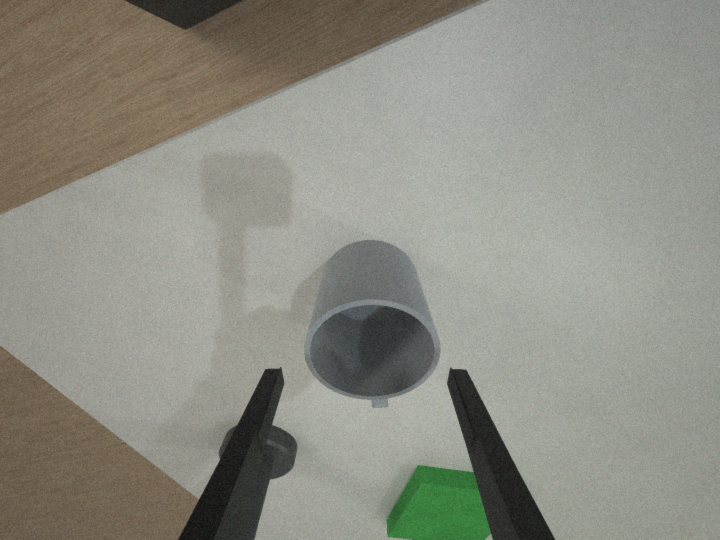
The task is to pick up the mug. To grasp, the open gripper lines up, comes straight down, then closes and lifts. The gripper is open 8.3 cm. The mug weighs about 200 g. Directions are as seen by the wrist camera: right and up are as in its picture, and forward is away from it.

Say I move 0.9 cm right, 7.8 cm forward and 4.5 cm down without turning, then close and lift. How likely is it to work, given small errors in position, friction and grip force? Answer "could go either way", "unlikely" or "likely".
likely

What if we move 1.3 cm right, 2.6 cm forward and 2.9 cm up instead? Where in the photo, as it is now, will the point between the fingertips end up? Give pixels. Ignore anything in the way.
(386, 309)

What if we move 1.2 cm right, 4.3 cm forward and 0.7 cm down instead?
(381, 361)
